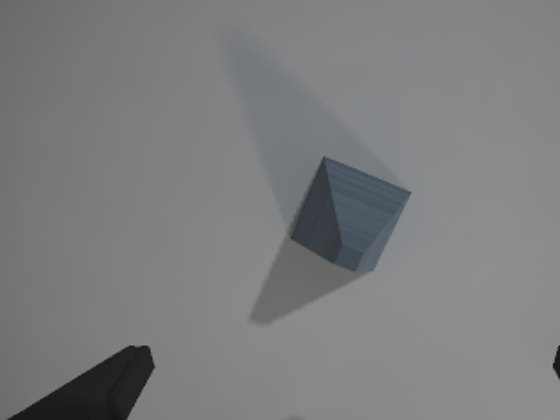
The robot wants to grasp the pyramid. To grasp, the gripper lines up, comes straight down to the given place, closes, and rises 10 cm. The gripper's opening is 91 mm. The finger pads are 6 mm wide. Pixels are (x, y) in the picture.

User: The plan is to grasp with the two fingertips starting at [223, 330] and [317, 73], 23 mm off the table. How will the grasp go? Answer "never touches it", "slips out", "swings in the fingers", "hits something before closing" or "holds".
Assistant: never touches it
